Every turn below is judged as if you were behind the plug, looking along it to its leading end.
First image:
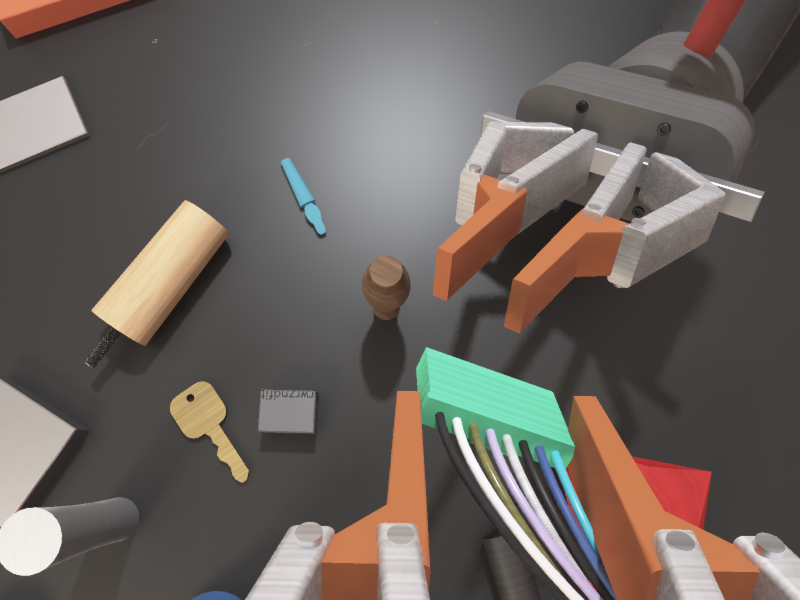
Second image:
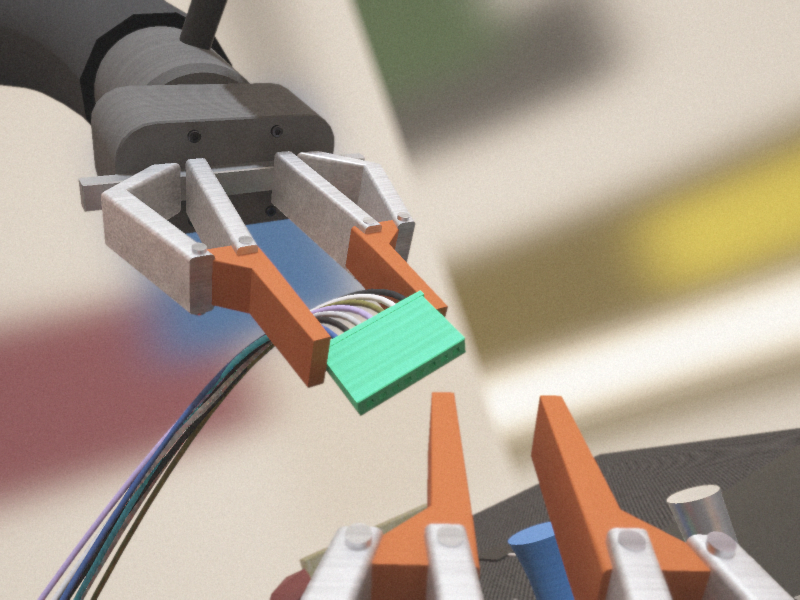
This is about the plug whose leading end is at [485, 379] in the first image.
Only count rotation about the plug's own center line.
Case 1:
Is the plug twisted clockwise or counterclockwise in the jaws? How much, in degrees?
clockwise, 20°
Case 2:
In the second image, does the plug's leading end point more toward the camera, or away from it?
toward
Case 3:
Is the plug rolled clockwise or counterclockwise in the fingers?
clockwise
